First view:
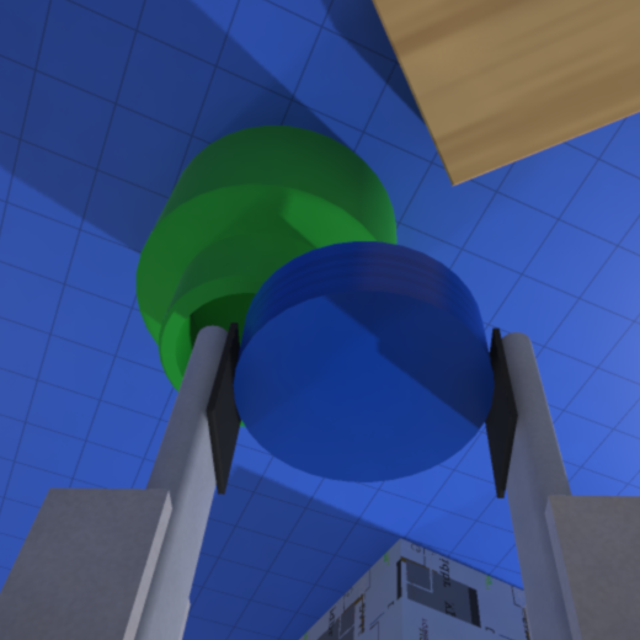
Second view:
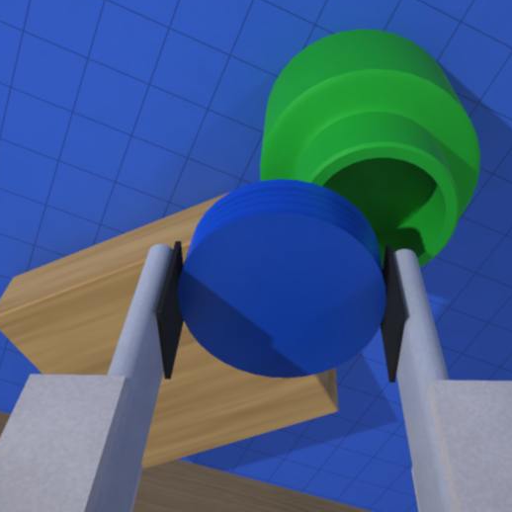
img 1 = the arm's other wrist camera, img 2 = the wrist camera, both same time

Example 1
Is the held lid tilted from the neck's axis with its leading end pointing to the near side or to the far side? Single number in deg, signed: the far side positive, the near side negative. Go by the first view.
-2
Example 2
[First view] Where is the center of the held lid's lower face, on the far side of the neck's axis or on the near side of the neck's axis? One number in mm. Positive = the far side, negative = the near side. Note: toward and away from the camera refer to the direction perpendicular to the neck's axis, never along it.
-13.3
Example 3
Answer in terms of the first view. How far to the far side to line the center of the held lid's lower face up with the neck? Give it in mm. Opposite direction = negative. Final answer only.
13.3
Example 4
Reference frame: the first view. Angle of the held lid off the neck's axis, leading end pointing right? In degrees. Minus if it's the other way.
-2
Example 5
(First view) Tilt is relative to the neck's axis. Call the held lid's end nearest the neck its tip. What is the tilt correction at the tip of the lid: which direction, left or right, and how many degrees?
Right, 2°
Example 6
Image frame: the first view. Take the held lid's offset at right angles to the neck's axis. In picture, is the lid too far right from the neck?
Yes
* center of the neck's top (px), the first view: (255, 359)
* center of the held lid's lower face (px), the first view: (364, 341)
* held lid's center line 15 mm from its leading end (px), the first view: (364, 392)
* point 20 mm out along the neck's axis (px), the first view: (241, 422)
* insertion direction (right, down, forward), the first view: [-0.01, -0.56, 0.83]
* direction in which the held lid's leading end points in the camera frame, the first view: [-0.04, -0.60, 0.80]
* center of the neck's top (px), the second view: (378, 217)
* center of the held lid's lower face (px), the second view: (284, 263)
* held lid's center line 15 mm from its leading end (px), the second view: (282, 299)
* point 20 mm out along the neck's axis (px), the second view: (387, 265)
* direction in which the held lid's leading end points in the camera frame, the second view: [0.01, -0.52, 0.85]
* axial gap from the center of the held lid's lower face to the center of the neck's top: 6.5 mm
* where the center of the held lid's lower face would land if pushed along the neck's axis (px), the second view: (285, 248)
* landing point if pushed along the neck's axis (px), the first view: (365, 323)
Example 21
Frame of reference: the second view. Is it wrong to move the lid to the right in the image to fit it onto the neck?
No
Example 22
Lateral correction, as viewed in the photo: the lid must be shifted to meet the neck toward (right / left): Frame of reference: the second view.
Right
